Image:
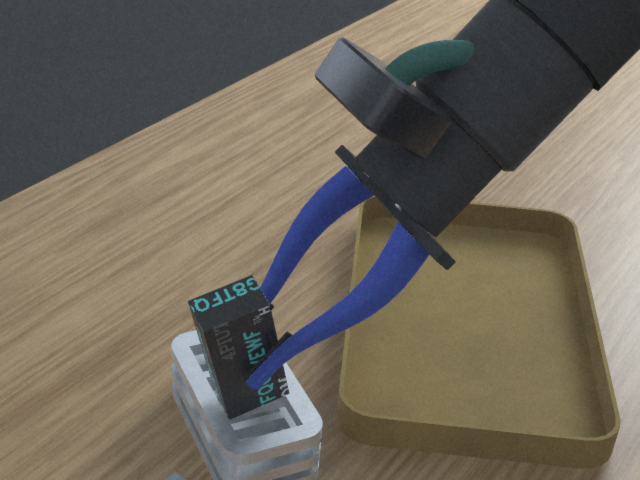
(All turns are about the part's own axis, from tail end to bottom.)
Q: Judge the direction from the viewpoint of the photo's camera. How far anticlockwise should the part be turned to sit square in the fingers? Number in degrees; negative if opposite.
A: +1
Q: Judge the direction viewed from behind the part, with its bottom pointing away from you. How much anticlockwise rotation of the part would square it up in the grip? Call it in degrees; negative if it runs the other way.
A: +1
